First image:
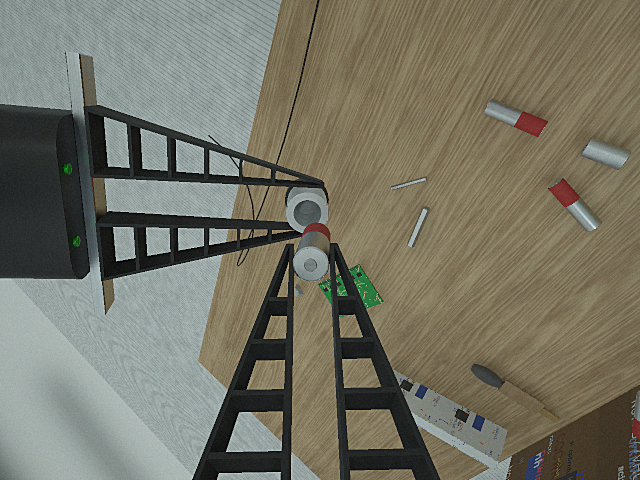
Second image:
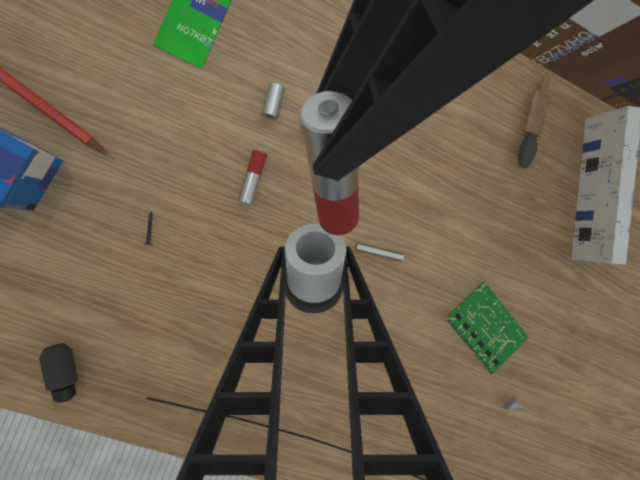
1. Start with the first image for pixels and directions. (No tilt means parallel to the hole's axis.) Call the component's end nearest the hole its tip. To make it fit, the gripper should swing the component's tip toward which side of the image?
Left
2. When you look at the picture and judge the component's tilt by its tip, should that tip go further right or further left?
The tip should go further left.
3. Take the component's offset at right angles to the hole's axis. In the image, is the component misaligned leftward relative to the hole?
No
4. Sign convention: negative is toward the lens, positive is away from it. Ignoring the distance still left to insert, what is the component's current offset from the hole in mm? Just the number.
8.7
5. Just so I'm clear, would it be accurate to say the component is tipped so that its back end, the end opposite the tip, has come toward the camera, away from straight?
Yes
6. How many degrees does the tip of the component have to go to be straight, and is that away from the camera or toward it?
8°, toward the camera
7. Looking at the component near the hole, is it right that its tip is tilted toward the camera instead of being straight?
No
